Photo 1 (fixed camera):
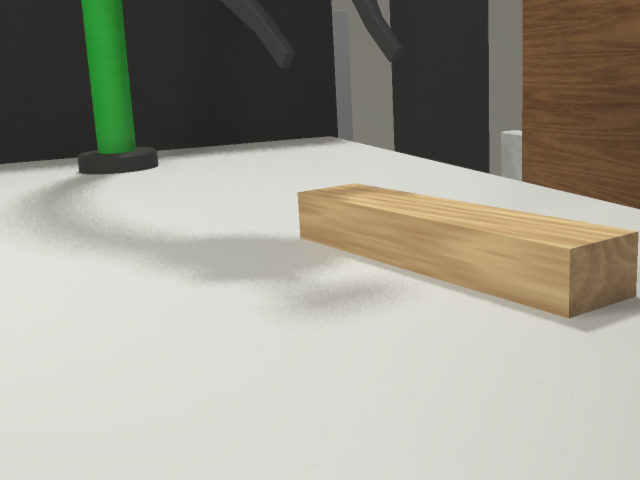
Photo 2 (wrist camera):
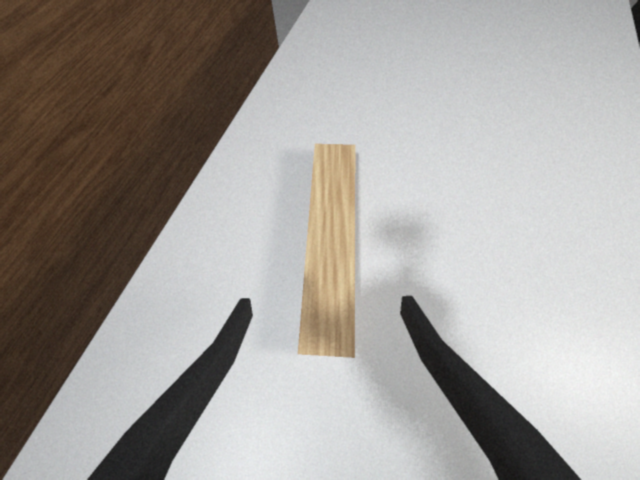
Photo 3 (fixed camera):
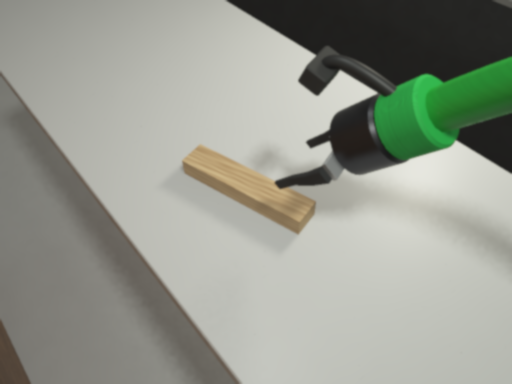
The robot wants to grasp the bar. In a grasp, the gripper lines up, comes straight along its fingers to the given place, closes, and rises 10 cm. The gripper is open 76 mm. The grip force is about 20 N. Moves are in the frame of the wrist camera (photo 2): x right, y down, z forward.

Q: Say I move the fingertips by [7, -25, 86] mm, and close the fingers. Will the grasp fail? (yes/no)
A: yes

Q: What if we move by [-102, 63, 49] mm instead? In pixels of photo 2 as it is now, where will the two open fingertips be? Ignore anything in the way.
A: [126, 378] and [233, 377]

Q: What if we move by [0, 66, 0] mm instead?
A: [251, 436] and [400, 435]

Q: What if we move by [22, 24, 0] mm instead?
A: [294, 354] and [443, 352]

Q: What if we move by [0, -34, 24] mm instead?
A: [262, 240] and [388, 238]
